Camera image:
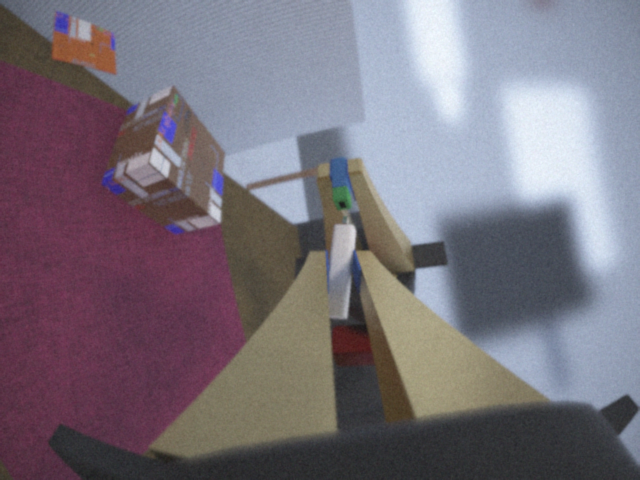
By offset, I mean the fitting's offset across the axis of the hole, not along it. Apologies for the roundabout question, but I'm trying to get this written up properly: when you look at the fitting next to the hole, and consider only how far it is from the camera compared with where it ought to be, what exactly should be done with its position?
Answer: Move it closer to the camera
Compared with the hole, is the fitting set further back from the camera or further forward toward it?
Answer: Further back
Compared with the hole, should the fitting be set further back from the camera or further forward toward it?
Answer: Further forward
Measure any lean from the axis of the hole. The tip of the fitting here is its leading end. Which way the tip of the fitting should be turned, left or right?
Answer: It should be turned to the left.
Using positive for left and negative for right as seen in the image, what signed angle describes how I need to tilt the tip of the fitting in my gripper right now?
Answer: 8°
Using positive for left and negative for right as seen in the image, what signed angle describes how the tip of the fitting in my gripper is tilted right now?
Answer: -8°
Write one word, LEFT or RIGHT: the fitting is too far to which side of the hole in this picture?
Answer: RIGHT
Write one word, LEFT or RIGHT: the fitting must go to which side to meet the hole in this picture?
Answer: LEFT
